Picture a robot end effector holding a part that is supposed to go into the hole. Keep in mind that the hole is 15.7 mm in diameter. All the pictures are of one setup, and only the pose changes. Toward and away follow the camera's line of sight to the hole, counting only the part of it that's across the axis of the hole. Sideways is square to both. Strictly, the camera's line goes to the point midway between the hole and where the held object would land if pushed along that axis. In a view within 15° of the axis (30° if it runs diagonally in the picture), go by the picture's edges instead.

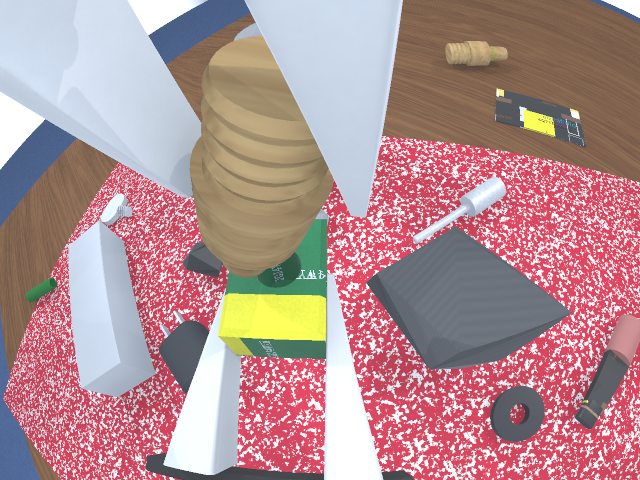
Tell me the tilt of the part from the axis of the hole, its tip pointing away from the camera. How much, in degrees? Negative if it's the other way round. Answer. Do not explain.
15
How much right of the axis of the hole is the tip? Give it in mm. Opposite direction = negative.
-8.7
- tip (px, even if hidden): (245, 256)
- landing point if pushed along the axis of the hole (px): (250, 269)
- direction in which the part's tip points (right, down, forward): [-0.28, 0.44, 0.86]

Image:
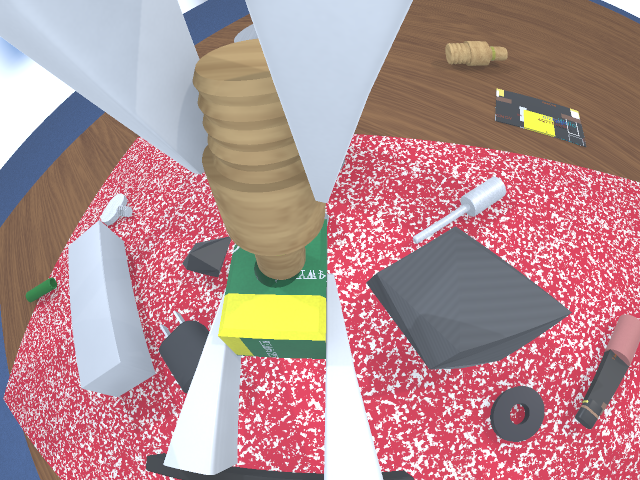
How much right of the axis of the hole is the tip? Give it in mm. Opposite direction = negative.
1.7
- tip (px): (281, 261)
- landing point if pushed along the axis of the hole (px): (282, 265)
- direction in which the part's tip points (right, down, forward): [-0.01, 0.59, 0.81]

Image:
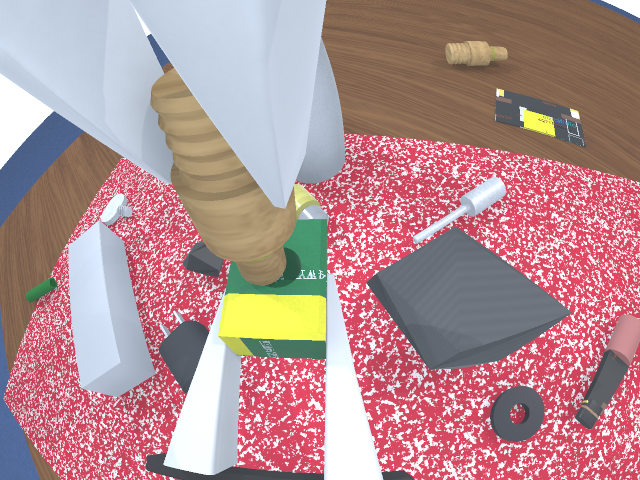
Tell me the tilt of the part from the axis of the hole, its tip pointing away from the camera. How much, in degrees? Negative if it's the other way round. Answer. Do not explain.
-2
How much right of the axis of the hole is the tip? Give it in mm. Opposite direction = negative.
-4.4
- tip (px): (264, 267)
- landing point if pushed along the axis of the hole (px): (264, 268)
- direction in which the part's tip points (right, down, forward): [0.04, 0.61, 0.79]

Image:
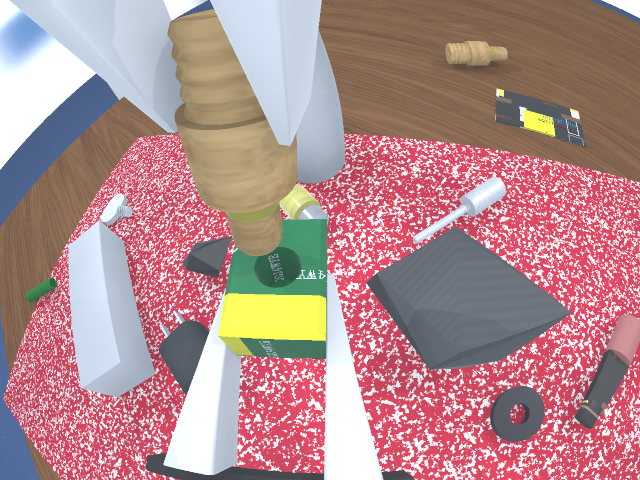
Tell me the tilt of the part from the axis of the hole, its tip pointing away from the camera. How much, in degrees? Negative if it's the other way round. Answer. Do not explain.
-6
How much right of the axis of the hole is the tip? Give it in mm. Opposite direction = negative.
-3.3
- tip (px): (258, 239)
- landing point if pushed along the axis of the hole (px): (264, 257)
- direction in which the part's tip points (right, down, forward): [0.00, 0.68, 0.73]

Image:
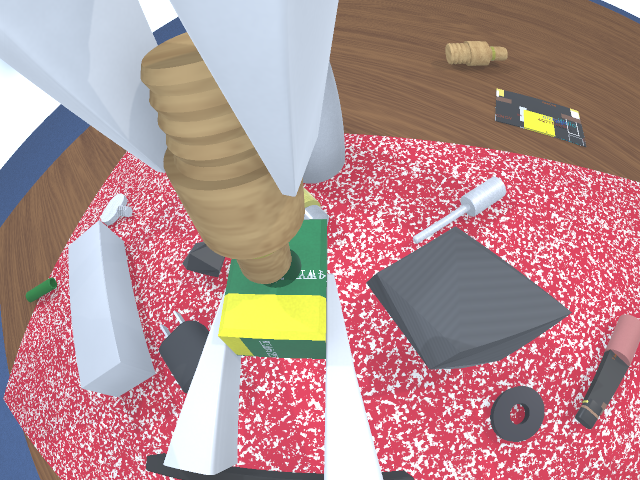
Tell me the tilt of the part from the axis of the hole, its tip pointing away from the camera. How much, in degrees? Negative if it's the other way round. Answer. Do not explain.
-1
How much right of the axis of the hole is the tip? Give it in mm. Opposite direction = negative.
-3.1
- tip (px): (266, 264)
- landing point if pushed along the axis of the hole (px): (271, 277)
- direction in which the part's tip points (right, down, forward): [0.03, 0.59, 0.81]

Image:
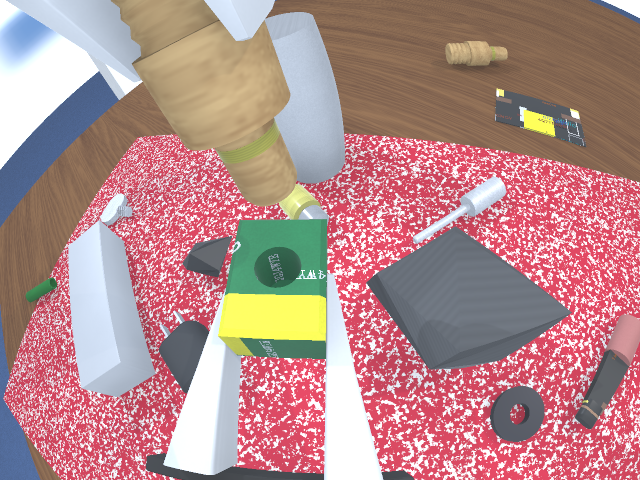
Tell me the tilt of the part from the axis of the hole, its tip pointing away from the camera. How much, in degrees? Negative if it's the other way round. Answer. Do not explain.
-8
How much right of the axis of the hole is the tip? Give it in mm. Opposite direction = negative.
3.7
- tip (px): (272, 188)
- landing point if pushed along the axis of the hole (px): (285, 250)
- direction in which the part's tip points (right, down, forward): [0.28, 0.62, 0.74]

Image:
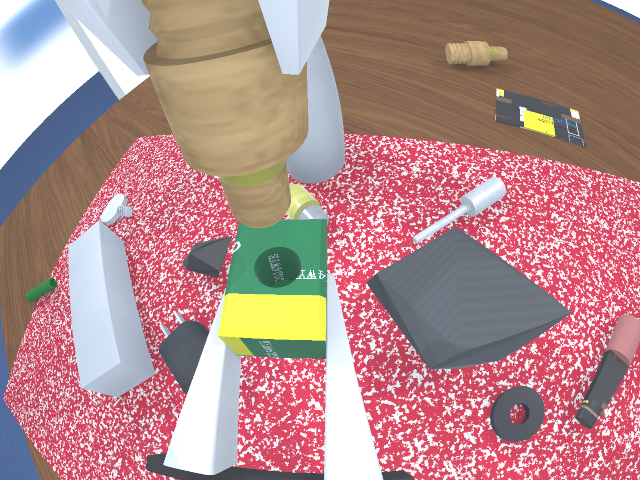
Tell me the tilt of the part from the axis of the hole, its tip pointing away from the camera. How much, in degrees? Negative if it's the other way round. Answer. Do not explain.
0
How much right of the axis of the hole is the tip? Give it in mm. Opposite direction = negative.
0.0
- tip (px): (262, 207)
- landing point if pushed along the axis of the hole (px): (277, 266)
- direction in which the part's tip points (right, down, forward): [0.03, 0.58, 0.81]

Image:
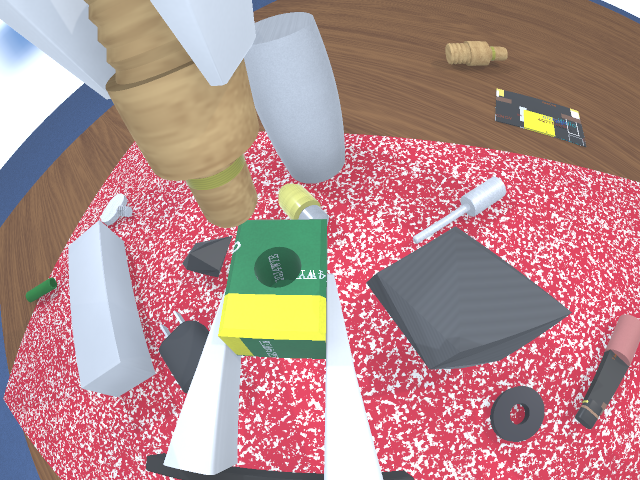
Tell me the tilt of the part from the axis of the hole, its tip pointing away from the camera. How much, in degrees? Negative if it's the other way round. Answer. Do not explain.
-3
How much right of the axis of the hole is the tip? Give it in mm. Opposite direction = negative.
-7.5
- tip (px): (232, 209)
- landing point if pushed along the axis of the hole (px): (251, 258)
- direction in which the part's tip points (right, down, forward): [0.11, 0.60, 0.80]
